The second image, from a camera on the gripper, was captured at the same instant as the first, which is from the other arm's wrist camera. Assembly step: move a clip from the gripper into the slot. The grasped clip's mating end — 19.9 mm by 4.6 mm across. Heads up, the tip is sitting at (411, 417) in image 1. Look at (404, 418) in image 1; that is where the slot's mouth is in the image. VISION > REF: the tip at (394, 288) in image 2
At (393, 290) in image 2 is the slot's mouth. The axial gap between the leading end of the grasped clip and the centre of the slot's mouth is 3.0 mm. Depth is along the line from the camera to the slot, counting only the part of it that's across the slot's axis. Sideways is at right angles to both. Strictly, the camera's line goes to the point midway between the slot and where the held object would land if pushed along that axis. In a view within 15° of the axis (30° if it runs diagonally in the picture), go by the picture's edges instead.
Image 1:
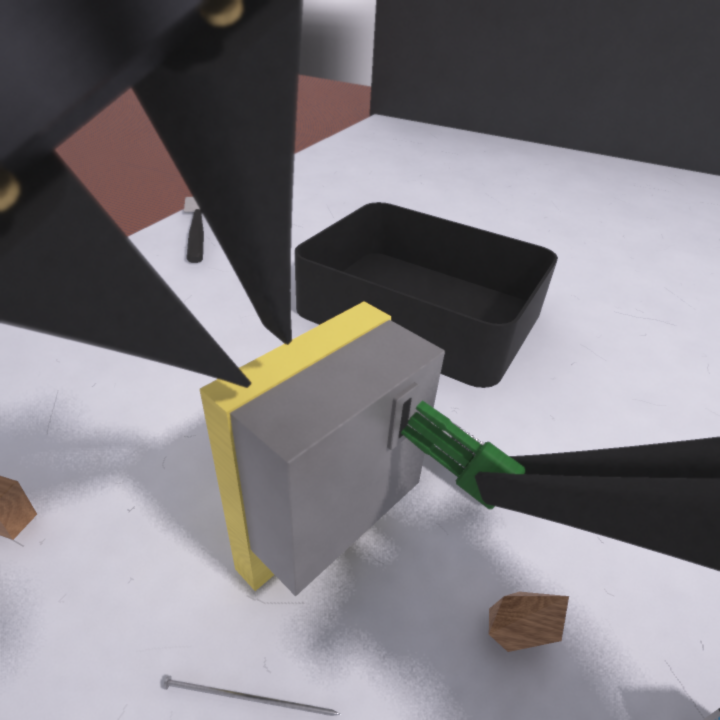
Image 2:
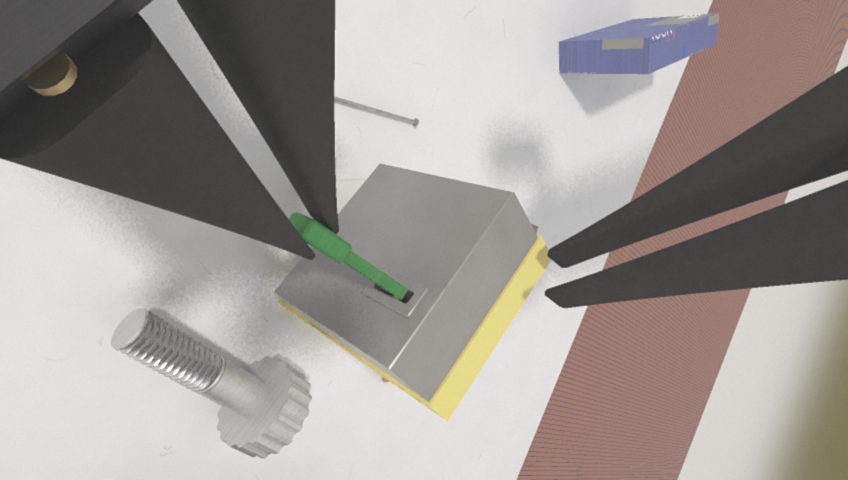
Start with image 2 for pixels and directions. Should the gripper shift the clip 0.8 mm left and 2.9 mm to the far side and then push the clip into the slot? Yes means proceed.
No. Tilt the clip's rear end 11 degrees right and 12 degrees to the near side, pivoting on its tip. Roll it 5 degrees counterclockwise, as seen from its rear end. Then make that move, and guide it straight in.
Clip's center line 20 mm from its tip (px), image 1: (452, 448)
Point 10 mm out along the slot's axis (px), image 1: (424, 431)
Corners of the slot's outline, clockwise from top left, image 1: (403, 403), (412, 396), (406, 432), (398, 439)
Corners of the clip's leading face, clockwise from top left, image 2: (387, 277), (408, 289), (401, 299), (381, 287)
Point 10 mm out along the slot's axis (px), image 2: (379, 275)
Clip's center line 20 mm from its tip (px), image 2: (354, 261)
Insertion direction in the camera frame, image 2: [0.47, 0.59, 0.66]
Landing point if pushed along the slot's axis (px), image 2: (398, 292)
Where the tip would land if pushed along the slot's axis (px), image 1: (405, 413)
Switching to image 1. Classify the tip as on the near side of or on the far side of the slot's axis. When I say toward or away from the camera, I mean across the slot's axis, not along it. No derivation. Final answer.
Near side
